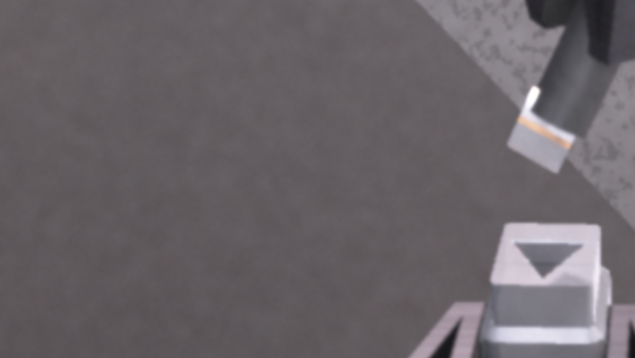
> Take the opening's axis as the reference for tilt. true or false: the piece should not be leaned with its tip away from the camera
false
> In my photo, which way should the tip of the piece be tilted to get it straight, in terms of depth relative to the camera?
Away from the camera
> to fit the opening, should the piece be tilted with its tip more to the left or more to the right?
right
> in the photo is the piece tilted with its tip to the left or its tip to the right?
left
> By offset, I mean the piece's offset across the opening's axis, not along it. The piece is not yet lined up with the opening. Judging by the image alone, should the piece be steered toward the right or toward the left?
Toward the right
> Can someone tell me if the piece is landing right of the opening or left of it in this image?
It's landing left of it.
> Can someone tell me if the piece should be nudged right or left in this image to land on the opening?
It should be nudged right.
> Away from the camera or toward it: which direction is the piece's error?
Away from the camera.
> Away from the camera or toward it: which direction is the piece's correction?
Toward the camera.
